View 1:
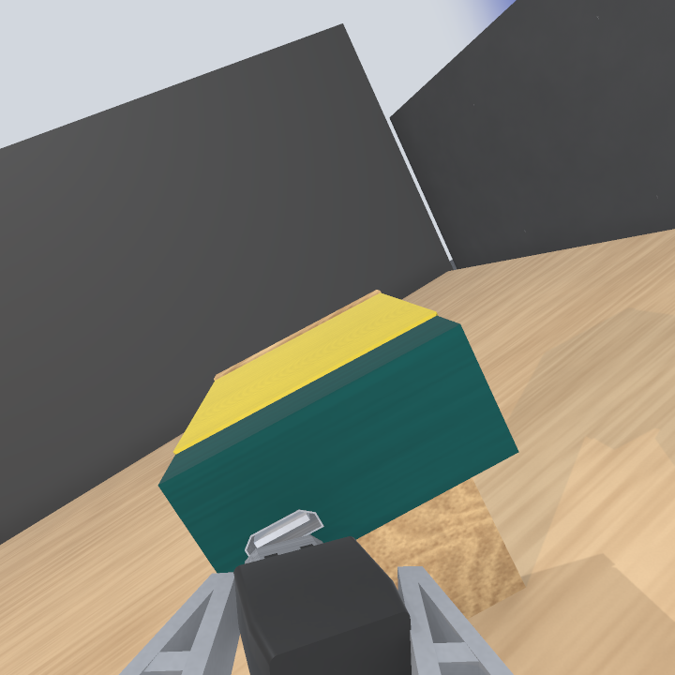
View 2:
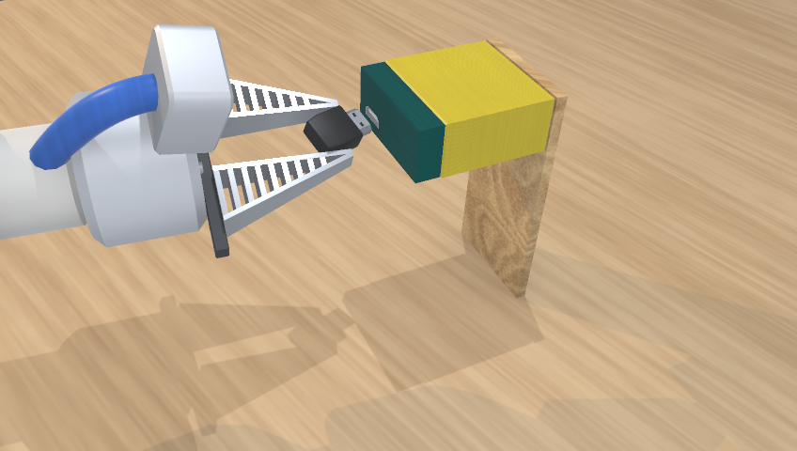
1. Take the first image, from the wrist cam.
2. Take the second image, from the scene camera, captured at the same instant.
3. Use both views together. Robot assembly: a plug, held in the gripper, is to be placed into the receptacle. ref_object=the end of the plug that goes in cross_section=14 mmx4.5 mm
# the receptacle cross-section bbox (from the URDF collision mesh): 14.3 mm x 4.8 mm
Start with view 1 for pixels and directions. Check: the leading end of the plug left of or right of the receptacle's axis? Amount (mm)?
right, 0.5 mm
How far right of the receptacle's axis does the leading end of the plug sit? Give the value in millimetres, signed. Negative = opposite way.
0.5
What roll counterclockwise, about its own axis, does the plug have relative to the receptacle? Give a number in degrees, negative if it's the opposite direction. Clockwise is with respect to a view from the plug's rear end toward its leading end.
-24.6
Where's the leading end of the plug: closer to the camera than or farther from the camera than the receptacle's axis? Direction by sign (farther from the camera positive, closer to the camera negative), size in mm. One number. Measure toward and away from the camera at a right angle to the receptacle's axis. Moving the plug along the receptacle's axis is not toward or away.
0.7
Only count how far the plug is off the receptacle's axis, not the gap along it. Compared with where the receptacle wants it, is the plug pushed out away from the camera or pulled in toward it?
Pushed out
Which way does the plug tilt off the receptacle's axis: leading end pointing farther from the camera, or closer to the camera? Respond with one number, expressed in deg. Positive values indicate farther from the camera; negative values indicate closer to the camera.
9.0
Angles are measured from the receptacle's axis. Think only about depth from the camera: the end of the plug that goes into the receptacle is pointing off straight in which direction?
Away from the camera
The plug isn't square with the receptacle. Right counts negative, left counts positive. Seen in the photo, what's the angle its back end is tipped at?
-14.2°
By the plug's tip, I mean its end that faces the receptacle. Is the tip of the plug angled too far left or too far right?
Too far left
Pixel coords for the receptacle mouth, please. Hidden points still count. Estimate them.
[281, 533]
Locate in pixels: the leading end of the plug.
[284, 553]
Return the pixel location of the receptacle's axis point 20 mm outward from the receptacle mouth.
[280, 617]
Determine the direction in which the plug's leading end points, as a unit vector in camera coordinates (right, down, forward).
[-0.35, -0.02, 0.94]
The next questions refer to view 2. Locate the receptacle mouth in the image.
[372, 115]
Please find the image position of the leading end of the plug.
[363, 119]
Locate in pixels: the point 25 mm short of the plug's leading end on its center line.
[322, 137]
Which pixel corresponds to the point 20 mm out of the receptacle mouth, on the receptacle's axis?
[333, 124]
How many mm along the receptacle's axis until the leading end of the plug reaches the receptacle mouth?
4.7 mm
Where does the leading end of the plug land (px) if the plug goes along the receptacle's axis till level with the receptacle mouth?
[372, 117]
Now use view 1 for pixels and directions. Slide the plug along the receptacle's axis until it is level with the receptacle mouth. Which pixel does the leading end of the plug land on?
[284, 537]
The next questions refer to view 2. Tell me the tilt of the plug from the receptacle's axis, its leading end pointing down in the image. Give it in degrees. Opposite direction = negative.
-8.9
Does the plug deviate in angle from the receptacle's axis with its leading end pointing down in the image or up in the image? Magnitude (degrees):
up, 8.9°
